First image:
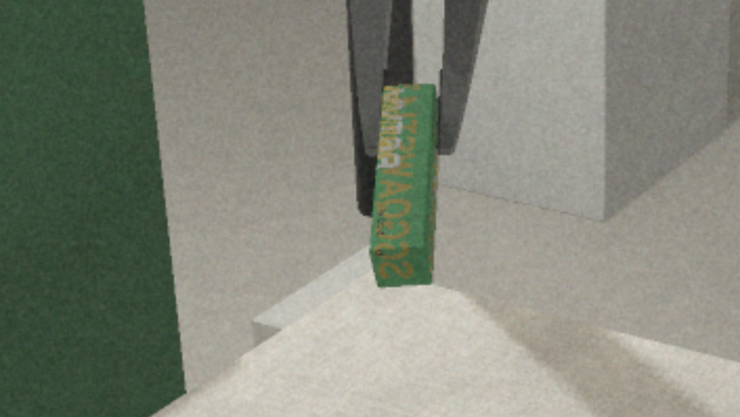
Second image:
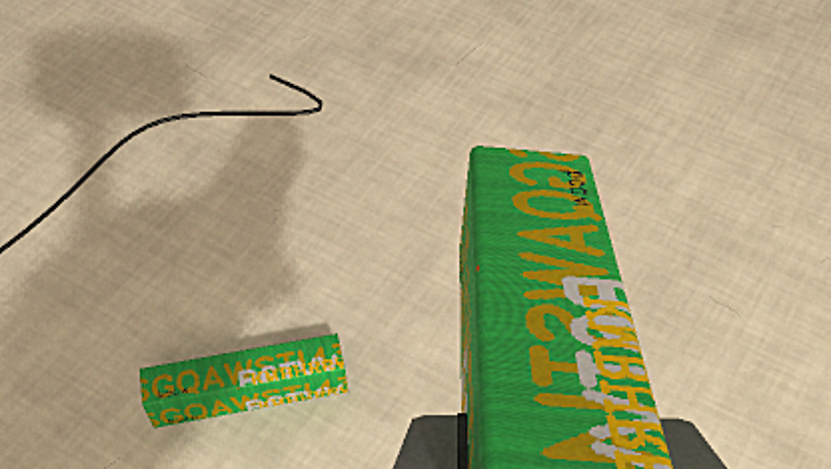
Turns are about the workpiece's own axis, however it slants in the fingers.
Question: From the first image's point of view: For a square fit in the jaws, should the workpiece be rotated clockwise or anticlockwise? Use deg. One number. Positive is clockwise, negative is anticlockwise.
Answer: 4.6
